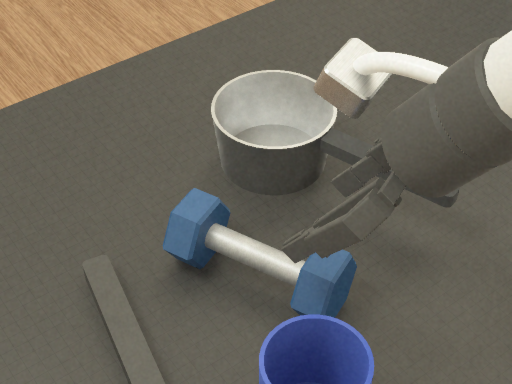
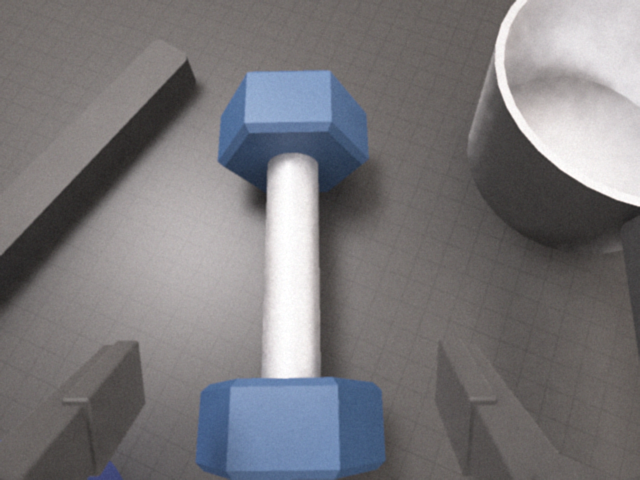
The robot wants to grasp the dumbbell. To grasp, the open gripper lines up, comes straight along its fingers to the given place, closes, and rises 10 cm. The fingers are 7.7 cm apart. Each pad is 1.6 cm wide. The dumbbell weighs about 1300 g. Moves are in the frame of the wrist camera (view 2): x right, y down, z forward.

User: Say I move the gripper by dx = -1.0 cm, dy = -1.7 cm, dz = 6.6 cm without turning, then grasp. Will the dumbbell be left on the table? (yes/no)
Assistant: yes

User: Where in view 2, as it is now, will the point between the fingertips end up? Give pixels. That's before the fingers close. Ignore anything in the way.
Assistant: (274, 283)
